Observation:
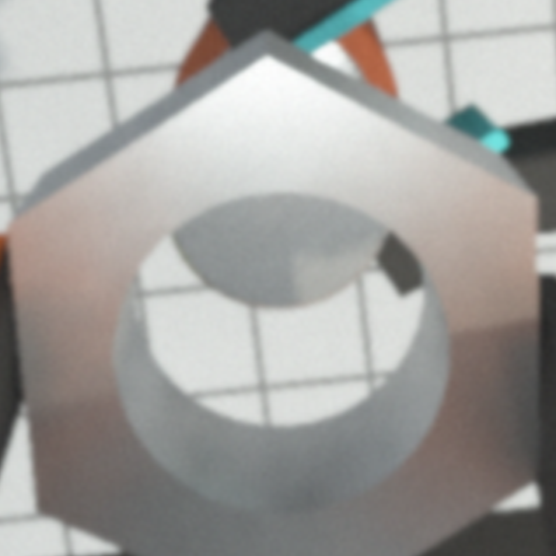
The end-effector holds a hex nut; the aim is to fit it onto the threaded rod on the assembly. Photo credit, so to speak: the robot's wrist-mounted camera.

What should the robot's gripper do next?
Move the hex nut 1 mm left and 2 mm up in the image. Then guide it straight on.
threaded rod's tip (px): (277, 201)
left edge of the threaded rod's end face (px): (169, 203)
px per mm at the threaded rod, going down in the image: 9.7
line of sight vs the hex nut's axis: 14°
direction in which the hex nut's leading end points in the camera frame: [-0.10, -0.26, 0.96]
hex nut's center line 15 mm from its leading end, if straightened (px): (276, 338)
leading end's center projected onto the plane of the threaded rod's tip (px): (284, 224)
